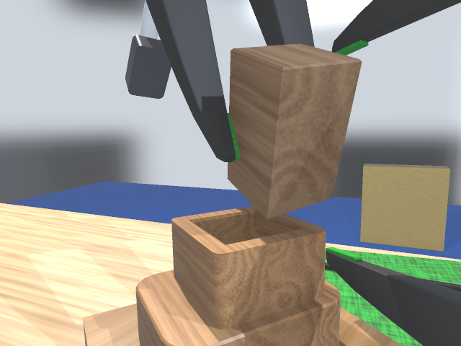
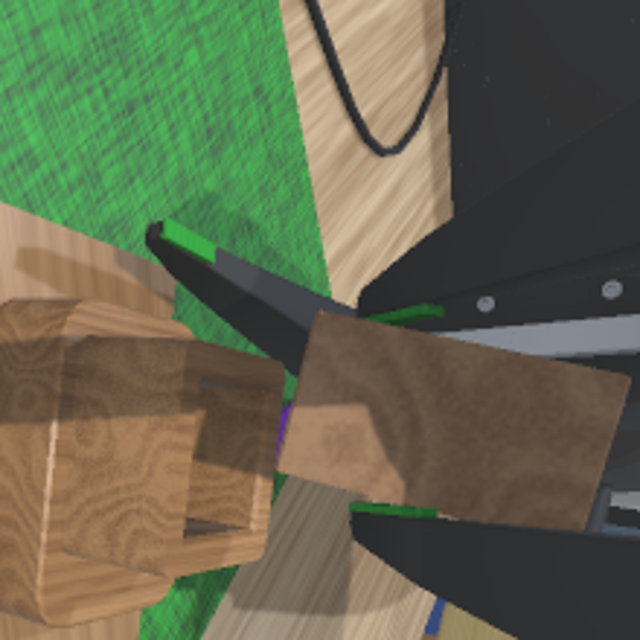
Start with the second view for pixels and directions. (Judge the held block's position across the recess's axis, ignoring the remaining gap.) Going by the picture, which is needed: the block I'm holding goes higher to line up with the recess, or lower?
lower
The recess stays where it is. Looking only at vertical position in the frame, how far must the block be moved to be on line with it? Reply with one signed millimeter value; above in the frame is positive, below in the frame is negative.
-15.2 mm
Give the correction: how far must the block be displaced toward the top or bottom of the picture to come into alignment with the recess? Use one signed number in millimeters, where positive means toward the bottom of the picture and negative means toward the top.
+15.2 mm
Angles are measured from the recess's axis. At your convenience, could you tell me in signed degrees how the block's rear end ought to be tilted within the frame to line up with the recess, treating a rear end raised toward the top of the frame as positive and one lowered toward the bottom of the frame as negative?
+8°
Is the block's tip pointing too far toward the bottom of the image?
No
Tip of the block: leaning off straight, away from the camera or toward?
Toward
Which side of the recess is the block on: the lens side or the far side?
the far side
